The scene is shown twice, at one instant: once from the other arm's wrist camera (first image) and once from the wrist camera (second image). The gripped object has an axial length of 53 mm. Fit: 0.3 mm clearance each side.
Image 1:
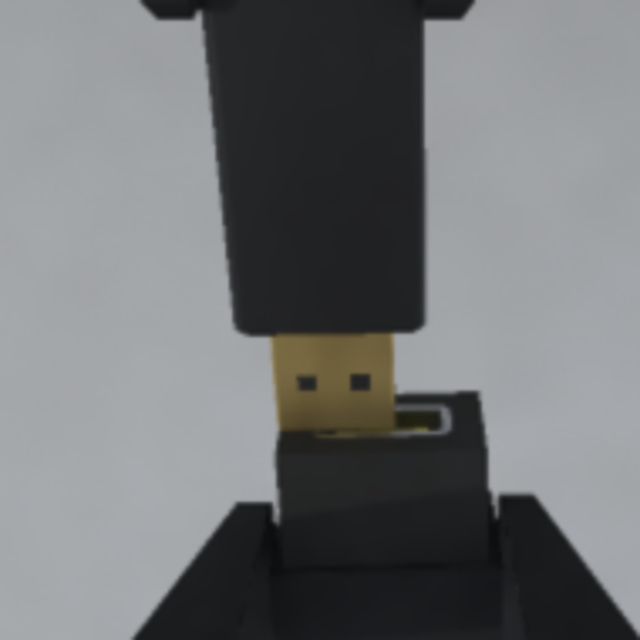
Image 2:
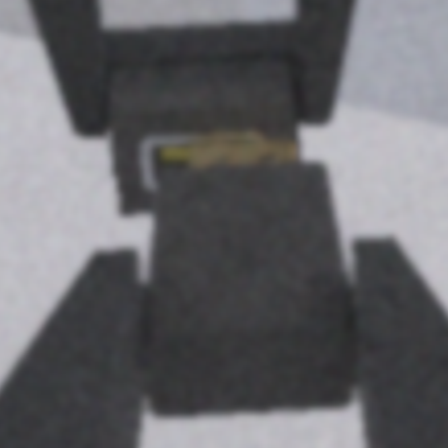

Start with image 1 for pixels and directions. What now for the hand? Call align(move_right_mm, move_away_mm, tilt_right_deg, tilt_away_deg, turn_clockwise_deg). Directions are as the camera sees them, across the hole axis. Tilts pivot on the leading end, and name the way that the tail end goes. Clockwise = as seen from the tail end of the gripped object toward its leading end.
align(4.5, -0.2, 0, 6, 0)

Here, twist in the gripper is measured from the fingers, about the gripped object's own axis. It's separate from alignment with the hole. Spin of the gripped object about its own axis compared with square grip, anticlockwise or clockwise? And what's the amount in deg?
0 deg
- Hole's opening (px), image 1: (381, 421)
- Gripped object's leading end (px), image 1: (337, 419)
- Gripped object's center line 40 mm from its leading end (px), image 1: (315, 26)
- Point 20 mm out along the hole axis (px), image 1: (373, 235)
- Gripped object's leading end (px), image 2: (243, 160)
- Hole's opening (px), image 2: (204, 161)
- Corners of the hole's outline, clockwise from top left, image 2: (148, 144), (257, 138), (259, 177), (151, 183)
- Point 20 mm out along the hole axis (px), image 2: (205, 244)
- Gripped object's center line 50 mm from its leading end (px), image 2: (250, 357)
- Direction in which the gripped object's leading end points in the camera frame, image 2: [-0.05, -0.32, 0.95]
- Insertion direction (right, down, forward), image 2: [-0.07, -0.42, 0.90]
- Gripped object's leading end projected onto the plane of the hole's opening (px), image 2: (243, 159)
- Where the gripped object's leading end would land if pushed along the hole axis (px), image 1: (337, 422)

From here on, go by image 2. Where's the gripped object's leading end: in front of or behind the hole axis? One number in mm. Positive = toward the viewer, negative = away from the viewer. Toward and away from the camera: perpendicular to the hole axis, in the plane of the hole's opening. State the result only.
0.0

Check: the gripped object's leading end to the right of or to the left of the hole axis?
Right
